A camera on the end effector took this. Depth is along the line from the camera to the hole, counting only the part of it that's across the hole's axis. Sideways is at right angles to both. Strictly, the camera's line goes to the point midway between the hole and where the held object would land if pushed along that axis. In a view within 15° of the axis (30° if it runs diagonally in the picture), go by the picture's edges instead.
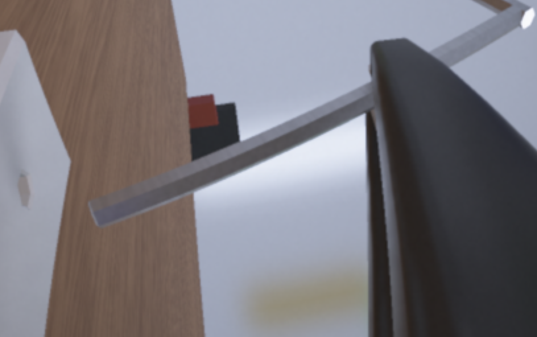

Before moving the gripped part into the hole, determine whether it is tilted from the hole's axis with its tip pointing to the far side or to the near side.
Near side
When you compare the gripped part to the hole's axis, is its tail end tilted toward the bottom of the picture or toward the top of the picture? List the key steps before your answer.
Tip at [93, 215]
50 mm back along its center line: [396, 82]
If it were straight, that would be at [451, 154]
The difference has a component of 85.7 px toward the top of the picture
At about 6.56 px/mm, that's 85.7 / 6.56 = 13.1 mm
Its tail end leans asin(13.1 / 50) = 15° that way, so its tip points toward the bottom of the picture
=> Up
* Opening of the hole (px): [26, 189]
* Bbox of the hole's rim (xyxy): [19, 172, 32, 206]
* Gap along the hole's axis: 8.8 mm
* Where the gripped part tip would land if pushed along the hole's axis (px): [32, 218]
